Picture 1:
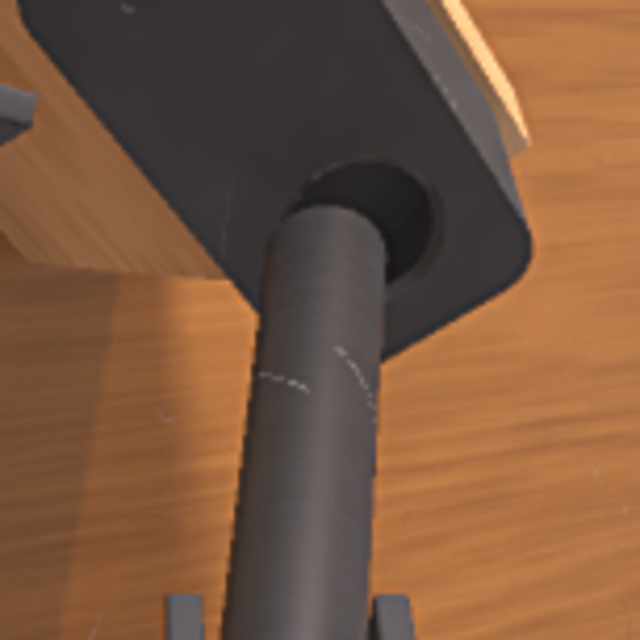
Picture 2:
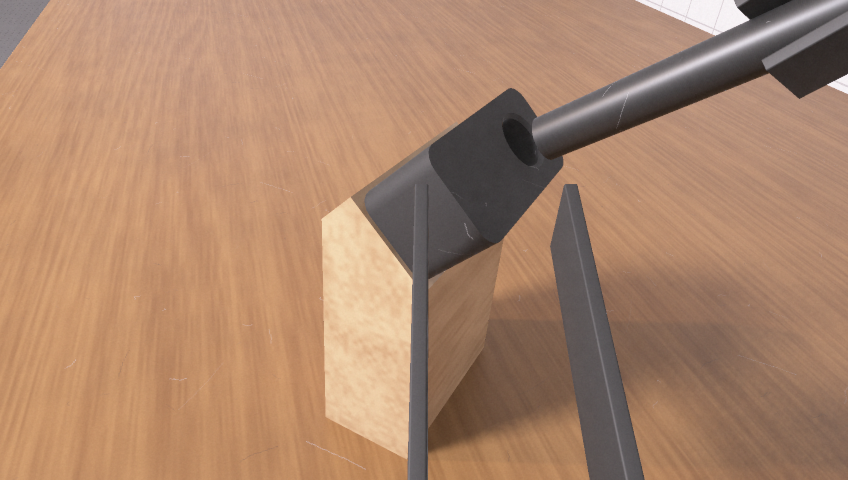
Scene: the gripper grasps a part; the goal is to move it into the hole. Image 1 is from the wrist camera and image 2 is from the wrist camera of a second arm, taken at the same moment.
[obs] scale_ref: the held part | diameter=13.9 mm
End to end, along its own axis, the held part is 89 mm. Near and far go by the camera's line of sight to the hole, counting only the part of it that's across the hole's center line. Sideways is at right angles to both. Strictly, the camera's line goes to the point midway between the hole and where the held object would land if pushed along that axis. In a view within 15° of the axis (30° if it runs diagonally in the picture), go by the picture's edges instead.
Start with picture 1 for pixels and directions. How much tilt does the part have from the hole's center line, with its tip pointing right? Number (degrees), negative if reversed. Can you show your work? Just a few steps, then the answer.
Tip at (325, 258)
50 mm back along its center line: (298, 576)
If it were straight, that would be at (370, 550)
The difference has a component of 75.6 px left
At about 10.5 px/mm, that's 75.6 / 10.5 = 7.2 mm
Its back end leans asin(7.2 / 50) = 8° that way, so its tip points right
So: 8
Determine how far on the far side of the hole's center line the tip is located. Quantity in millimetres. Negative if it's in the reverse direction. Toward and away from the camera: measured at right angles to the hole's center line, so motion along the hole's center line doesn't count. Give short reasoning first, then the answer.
Picture 1: tip at (325, 258), hole at (361, 234)
Picture 2: tip at (544, 138), hole at (523, 140)
Let g be the gap along the axis, d the offset away from picture 1's camera, and s the offset to the right in picture 1
s ≈ -4.5 mm
In picture 1 it looks 1.6 mm out along the axis: 0.54 g + 0.84 d + 0.02 s = 1.6
In picture 2 it looks 5.6 mm out along the axis: 0.88 g + 0.45 d + 0.15 s = 5.6
Solving: g = 9.1 mm, d = -3.8 mm
So: -3.8
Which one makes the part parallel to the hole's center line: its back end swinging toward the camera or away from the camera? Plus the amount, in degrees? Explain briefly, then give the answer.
If it were straight, the part would be seen about 33° from end-on
It's seen about 36° from end-on
Its back end leans 36 - 33 = 3° away from the camera, so its tip points toward the camera
So: 3 degrees toward
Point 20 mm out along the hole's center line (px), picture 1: (379, 332)
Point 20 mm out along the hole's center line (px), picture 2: (573, 107)
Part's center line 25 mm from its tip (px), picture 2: (619, 106)
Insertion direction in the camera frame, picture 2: [-0.66, 0.38, 0.65]
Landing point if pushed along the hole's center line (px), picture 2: (522, 152)
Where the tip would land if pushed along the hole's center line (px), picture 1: (318, 216)
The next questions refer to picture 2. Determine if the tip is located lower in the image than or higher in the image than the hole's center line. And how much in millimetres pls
3.2 mm lower
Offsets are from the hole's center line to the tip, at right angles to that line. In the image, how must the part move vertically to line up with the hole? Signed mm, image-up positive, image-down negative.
+3.2 mm
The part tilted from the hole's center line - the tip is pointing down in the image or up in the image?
Up
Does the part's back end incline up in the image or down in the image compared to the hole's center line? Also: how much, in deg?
9 degrees down
